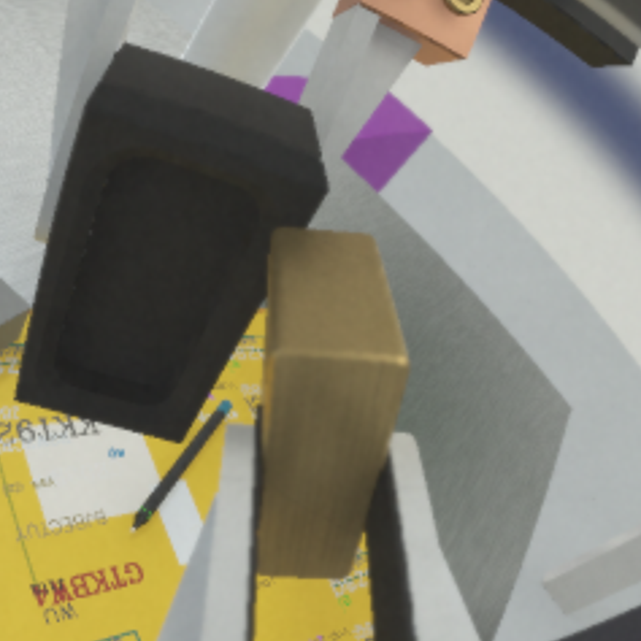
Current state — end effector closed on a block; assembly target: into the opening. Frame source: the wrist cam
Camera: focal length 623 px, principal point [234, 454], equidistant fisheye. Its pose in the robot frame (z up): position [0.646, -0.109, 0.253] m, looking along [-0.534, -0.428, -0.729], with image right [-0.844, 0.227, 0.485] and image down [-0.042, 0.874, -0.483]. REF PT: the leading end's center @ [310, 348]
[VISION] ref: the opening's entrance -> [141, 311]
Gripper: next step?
Swing the block's back end 2° to the right and 6° further from the camera, pivoting on its leading end. Roll it 21° clockwise, as seen from its back end. Shift the block 19.6 mm to the left. Then push it straight in.
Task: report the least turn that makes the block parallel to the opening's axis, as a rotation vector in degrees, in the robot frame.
[-4, 1, 5]
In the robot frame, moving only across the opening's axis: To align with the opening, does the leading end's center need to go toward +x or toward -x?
+x
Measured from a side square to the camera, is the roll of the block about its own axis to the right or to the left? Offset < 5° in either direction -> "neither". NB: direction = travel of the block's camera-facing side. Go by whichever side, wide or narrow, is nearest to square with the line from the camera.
right
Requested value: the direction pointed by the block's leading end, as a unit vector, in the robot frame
[-0.38, -0.92, -0.12]
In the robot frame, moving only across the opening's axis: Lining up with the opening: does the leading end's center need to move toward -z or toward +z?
-z
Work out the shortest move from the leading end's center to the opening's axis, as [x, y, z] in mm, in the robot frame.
[17.6, -5.2, -7.2]
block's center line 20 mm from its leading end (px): [318, 481]
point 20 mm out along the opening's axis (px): [117, 448]
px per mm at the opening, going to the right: 8.5
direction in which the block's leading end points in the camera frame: [0.05, -0.73, 0.69]
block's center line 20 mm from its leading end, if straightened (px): [323, 496]
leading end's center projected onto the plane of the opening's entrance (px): [308, 329]
